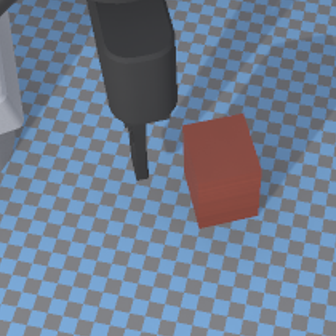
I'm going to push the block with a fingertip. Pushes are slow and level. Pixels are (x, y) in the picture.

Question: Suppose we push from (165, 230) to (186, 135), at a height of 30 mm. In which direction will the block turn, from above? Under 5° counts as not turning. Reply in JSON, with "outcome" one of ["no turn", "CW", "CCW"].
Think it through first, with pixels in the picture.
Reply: In the picture, it goes mostly up.
The center of mass is at (221, 171). Projected to the push's height, it's at (221, 164).
The push's line passes left of the center of mass.
Pushing up, left of the center of mass, turns it clockwise.
Answer: {"outcome": "CW"}
